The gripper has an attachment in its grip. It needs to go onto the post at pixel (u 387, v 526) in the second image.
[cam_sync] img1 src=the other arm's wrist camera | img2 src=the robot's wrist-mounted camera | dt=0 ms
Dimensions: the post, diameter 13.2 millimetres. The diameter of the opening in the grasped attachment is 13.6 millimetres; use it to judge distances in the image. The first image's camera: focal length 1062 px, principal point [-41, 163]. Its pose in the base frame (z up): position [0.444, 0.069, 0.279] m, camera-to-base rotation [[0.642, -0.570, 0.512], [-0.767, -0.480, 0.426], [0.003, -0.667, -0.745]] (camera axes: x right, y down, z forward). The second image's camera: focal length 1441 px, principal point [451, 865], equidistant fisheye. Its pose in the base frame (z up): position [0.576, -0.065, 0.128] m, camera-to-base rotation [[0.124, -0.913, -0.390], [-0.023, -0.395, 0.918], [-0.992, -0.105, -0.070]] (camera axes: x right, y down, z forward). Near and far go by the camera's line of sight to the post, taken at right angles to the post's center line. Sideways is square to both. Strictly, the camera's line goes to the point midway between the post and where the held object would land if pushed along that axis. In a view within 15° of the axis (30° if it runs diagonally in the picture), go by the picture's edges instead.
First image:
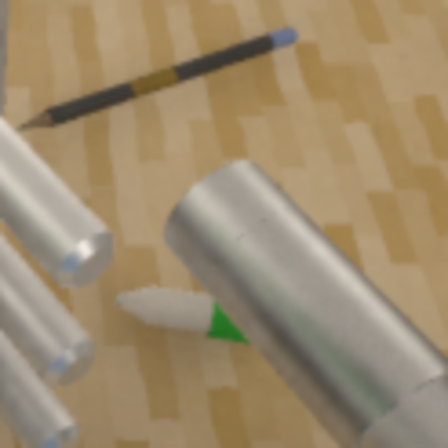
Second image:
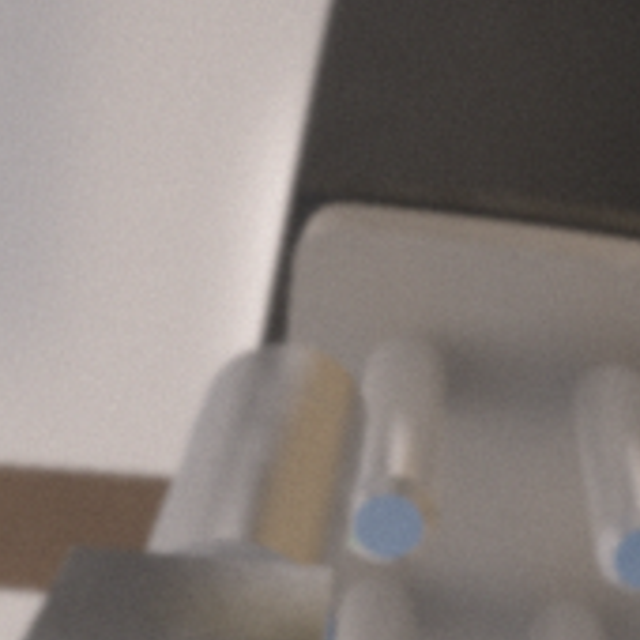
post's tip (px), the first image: [93, 267]
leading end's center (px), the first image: [211, 205]
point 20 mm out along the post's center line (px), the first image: [168, 350]
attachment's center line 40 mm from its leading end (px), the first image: [383, 391]
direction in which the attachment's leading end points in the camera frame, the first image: [-0.48, -0.65, 0.58]
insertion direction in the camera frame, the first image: [-0.55, -0.62, 0.56]
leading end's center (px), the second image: [285, 418]
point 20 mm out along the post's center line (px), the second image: [379, 600]
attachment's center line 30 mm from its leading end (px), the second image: [250, 547]
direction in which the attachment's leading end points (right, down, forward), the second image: [0.02, -0.70, 0.72]
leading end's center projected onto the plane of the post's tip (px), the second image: [292, 394]
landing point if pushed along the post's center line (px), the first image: [180, 175]

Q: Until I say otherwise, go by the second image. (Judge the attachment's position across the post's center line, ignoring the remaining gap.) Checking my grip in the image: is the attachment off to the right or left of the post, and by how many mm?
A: Left, 15 mm

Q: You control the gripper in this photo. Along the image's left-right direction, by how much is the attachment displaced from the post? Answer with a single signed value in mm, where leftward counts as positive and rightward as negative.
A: +15 mm

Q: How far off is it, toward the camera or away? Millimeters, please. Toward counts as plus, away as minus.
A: +16 mm

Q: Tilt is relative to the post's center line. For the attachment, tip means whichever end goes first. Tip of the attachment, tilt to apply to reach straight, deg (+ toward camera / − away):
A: -4°

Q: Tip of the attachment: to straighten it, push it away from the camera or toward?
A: Away

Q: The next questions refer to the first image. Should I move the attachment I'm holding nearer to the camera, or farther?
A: I should move it farther.

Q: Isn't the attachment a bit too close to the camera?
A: Yes

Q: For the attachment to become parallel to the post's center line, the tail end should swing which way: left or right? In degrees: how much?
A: right, 4°

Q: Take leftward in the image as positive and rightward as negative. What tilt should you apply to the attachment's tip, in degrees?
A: 4°
